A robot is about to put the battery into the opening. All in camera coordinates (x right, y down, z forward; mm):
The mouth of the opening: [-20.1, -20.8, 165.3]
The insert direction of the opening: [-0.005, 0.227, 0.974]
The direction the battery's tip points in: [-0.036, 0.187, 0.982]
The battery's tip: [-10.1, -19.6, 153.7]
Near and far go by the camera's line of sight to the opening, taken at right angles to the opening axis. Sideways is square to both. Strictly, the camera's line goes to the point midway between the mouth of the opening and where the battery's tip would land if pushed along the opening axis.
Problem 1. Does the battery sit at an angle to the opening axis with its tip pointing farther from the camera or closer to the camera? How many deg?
3° farther
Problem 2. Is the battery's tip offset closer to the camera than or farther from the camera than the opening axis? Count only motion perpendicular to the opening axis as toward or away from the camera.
closer
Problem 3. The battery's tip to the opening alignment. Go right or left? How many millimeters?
8.7 mm left
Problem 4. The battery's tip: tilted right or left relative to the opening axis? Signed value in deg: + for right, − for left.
-1
